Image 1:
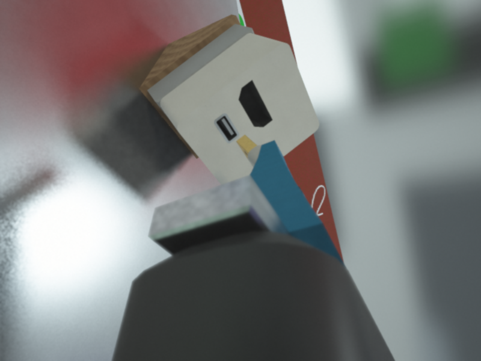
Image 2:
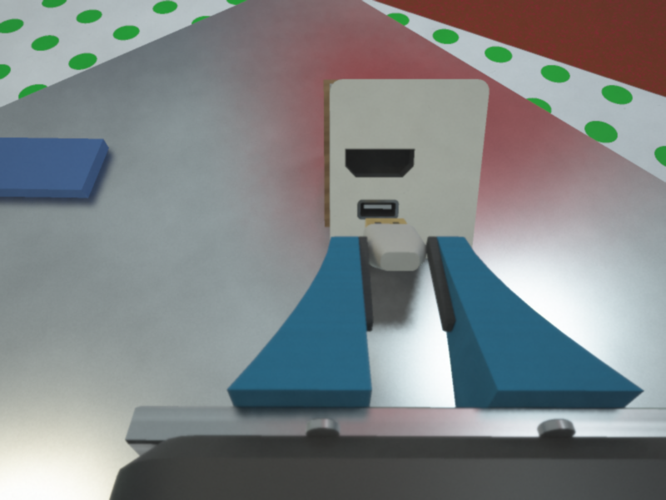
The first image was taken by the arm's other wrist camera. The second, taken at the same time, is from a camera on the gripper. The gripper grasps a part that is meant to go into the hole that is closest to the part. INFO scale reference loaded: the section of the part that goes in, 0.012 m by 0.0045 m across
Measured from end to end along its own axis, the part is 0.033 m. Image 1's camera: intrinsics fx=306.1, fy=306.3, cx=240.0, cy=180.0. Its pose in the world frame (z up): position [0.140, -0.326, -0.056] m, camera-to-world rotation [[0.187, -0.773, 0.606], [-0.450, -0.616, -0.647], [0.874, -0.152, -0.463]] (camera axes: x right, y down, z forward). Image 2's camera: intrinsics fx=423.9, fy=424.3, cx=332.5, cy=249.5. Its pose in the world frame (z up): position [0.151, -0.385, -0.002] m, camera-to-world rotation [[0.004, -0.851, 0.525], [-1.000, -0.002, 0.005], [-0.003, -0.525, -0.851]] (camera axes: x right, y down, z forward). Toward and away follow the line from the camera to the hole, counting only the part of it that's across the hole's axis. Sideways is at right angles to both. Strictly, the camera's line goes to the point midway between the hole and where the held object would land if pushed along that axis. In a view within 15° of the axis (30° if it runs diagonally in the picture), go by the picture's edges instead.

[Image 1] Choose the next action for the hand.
It's lined up and straight, so push it straight in.
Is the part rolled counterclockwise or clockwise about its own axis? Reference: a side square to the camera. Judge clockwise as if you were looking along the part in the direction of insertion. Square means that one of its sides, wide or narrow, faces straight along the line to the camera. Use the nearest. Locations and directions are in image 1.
clockwise
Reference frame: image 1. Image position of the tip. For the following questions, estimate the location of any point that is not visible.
(246, 147)
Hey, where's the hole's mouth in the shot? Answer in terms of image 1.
(226, 128)
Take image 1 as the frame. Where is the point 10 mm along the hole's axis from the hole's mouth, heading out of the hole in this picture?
(235, 137)
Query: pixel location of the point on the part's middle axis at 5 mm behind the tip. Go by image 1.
(252, 153)
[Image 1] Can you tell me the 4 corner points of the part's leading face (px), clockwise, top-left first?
(235, 141), (244, 134), (257, 154), (248, 161)
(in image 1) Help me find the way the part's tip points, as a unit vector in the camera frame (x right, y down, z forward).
[-0.42, -0.49, 0.76]
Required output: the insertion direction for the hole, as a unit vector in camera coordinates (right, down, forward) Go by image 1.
[-0.42, -0.49, 0.76]
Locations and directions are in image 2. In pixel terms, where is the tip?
(384, 225)
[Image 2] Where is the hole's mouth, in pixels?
(377, 209)
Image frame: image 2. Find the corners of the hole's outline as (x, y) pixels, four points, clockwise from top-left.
(360, 202), (395, 202), (395, 216), (360, 216)
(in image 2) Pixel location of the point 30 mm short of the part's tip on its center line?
(398, 257)
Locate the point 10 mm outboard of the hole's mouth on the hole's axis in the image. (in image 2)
(380, 216)
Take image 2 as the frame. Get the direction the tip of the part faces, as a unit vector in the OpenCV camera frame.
[0.01, -0.31, 0.95]
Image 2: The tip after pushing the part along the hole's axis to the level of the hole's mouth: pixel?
(377, 209)
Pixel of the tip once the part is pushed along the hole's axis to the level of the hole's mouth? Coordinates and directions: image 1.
(226, 128)
